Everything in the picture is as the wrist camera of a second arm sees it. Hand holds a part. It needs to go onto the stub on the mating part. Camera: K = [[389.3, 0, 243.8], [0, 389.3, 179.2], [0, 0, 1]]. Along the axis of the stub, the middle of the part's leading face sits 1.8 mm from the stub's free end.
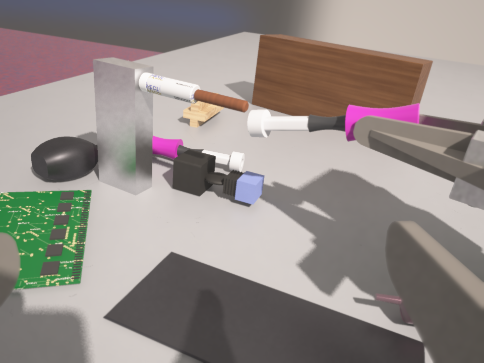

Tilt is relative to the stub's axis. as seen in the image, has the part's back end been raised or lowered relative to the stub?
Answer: it's been raised.
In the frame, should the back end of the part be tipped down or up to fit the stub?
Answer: down
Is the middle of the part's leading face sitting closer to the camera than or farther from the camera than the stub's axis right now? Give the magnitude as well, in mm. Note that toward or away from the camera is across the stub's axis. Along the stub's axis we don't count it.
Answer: 8.8 mm farther
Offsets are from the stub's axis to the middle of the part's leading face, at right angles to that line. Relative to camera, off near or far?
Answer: Far
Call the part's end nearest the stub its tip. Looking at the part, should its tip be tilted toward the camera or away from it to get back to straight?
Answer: toward
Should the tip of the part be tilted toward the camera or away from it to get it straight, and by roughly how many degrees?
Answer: Toward the camera, 2°
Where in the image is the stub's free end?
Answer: (246, 107)
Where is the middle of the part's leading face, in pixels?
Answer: (252, 123)
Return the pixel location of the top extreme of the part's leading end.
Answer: (253, 110)
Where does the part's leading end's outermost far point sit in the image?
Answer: (258, 124)
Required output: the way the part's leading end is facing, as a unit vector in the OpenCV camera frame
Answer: [-0.90, -0.06, 0.43]
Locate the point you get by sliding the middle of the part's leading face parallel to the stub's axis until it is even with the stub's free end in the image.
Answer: (249, 122)
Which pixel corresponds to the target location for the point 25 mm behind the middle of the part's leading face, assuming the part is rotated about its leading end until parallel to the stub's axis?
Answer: (295, 134)
